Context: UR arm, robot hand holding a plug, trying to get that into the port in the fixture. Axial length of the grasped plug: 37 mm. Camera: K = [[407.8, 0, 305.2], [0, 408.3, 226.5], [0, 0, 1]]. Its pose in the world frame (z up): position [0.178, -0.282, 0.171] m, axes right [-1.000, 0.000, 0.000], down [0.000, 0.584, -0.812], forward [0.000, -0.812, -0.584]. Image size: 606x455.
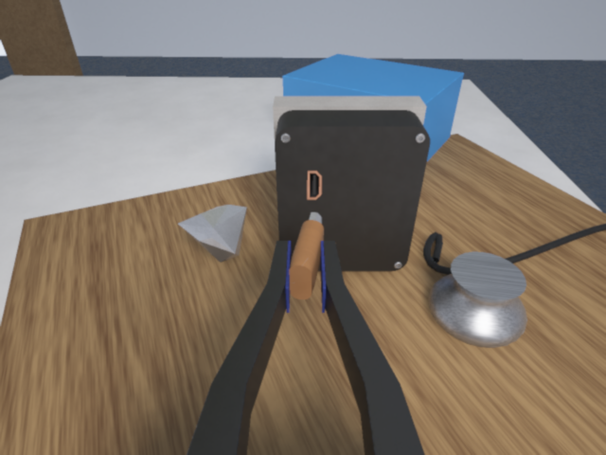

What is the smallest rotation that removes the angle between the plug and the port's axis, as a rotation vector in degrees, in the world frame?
[1, 0, 10]
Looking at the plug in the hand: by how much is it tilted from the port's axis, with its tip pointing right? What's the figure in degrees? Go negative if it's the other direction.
10
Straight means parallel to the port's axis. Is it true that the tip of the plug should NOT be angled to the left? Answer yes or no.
no
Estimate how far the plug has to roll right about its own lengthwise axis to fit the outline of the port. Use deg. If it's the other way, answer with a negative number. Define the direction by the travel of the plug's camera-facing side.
0
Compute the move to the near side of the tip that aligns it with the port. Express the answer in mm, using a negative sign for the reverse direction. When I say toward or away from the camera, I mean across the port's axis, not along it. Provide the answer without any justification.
0.0
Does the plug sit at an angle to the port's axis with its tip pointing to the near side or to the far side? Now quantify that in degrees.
0°
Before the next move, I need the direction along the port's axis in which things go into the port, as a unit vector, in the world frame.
[0.00, -1.00, 0.00]
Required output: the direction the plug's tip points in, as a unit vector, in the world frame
[-0.18, -0.98, 0.01]
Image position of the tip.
[316, 225]
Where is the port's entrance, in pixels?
[314, 185]
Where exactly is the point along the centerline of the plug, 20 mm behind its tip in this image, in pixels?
[308, 253]
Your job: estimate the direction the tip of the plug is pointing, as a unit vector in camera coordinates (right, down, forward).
[0.18, -0.58, 0.79]
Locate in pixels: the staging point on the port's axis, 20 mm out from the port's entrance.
[315, 206]
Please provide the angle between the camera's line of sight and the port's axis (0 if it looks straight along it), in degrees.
30
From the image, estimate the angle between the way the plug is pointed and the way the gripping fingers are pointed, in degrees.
10
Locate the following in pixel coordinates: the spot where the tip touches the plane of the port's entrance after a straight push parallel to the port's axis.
[314, 185]
